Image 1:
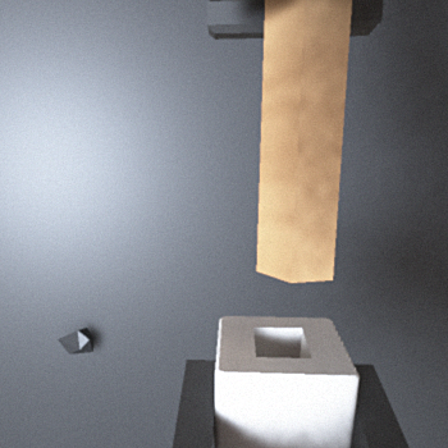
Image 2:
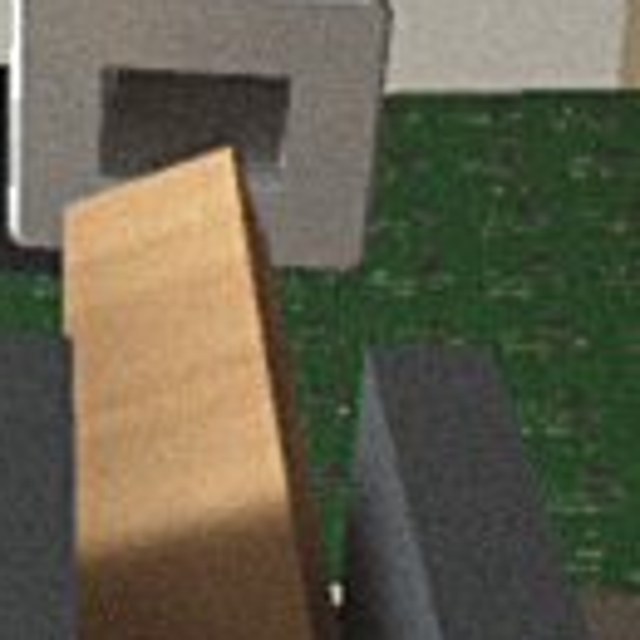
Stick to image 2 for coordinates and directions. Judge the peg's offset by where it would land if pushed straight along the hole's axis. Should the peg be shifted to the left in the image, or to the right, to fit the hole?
It should be shifted to the right.
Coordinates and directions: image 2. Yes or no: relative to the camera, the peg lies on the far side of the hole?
Yes
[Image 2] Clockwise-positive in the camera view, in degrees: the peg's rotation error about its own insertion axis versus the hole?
-23.7°
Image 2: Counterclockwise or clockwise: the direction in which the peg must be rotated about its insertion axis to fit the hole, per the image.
clockwise
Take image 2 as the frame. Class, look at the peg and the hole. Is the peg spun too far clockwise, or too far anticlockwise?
anticlockwise
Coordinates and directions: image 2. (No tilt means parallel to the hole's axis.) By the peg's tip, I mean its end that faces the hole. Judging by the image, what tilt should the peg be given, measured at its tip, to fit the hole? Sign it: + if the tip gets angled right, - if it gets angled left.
5.9°
